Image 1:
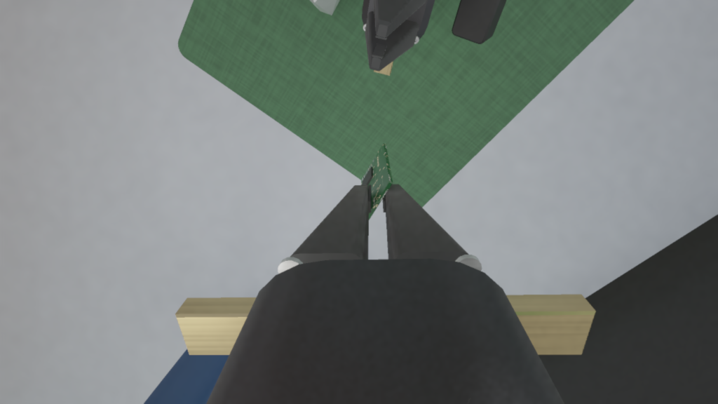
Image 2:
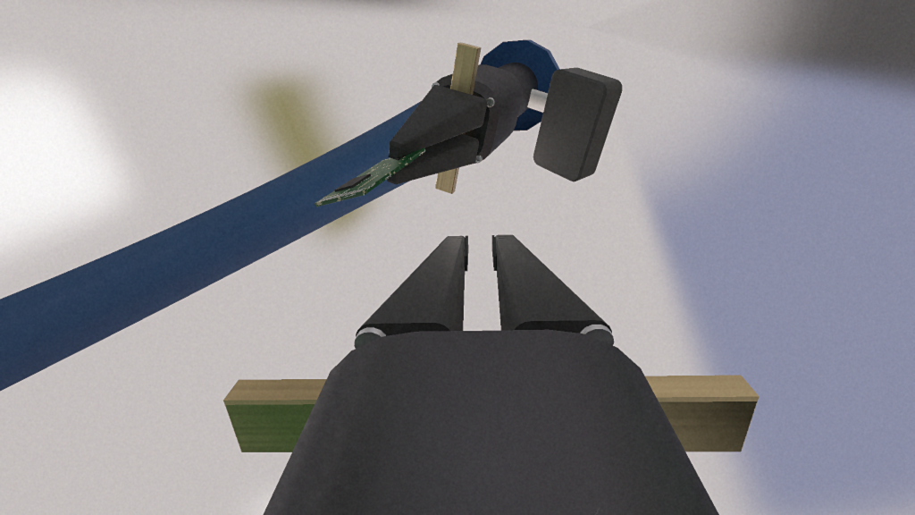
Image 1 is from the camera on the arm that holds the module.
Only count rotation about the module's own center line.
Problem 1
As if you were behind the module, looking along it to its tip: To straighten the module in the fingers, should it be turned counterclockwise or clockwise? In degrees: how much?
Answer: 31° counterclockwise

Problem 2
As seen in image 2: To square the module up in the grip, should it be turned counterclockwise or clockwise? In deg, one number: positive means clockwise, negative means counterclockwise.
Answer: 31

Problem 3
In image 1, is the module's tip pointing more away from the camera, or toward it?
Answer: away

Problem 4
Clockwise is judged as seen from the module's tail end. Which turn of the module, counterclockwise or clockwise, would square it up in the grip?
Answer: counterclockwise
